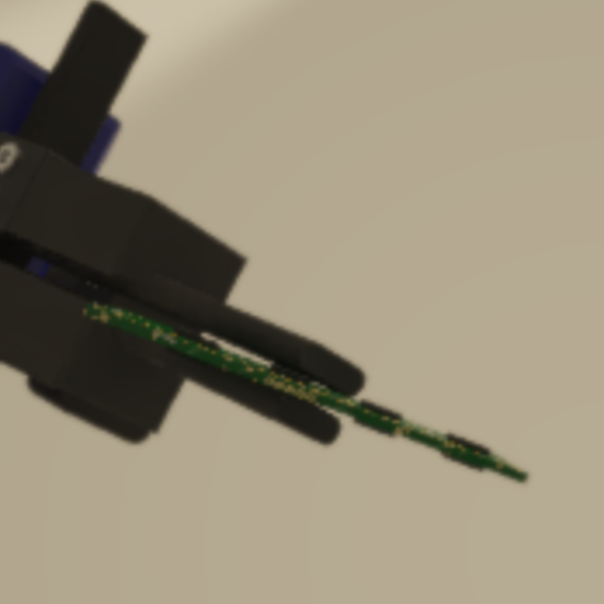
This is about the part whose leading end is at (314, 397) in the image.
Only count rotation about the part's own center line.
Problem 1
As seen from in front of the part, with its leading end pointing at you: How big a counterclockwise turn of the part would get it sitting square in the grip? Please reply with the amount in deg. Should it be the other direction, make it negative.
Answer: -6
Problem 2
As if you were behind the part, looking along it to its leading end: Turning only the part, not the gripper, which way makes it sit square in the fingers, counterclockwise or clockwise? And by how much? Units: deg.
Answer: counterclockwise, 6°
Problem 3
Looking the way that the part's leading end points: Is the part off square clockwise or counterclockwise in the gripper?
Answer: clockwise
